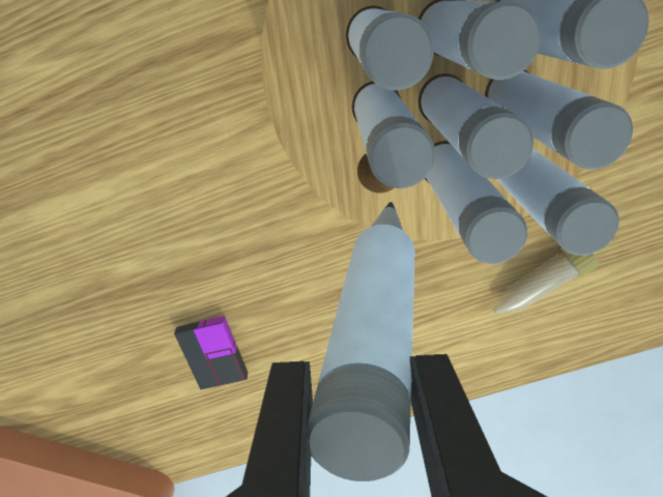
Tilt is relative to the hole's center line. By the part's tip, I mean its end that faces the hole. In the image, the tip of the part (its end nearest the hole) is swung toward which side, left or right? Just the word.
right

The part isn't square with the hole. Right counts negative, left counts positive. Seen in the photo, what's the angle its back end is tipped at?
9°

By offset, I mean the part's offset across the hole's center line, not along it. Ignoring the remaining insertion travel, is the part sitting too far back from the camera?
Yes.

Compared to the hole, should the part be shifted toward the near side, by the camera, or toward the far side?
Toward the near side, 2 mm.
